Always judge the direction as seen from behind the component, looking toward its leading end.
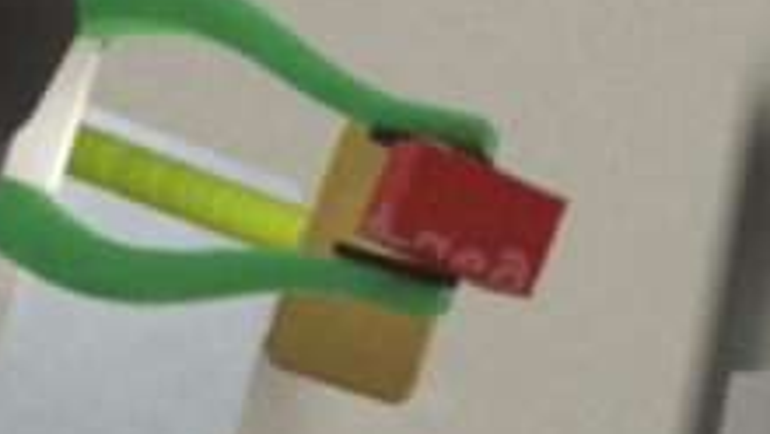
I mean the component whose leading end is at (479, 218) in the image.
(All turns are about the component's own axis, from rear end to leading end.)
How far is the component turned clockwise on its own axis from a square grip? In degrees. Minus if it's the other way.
-5
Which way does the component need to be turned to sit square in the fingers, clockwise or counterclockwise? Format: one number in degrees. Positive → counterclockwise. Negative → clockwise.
-5
